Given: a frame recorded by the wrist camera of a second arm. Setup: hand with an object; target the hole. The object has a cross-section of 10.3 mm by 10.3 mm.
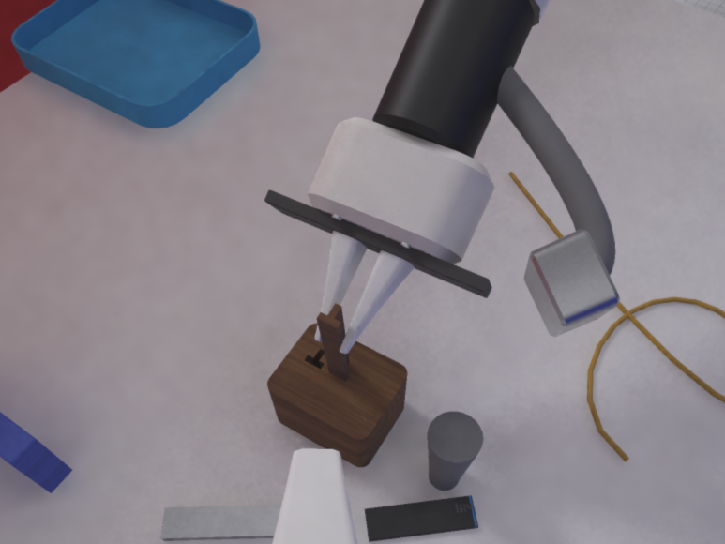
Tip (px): (342, 369)
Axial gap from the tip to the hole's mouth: 1 mm
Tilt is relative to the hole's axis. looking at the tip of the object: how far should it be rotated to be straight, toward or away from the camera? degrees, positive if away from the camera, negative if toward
-8°
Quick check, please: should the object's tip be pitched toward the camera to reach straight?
Yes
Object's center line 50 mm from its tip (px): (335, 330)
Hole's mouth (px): (317, 357)
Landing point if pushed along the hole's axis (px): (342, 370)
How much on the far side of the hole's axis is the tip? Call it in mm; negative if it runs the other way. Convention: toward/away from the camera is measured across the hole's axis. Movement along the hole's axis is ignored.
-10
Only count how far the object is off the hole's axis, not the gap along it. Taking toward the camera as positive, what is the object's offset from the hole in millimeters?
10 mm
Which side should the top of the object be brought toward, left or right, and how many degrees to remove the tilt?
Right, 2°
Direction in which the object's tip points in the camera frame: [0.05, 0.37, 0.93]
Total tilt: 8°
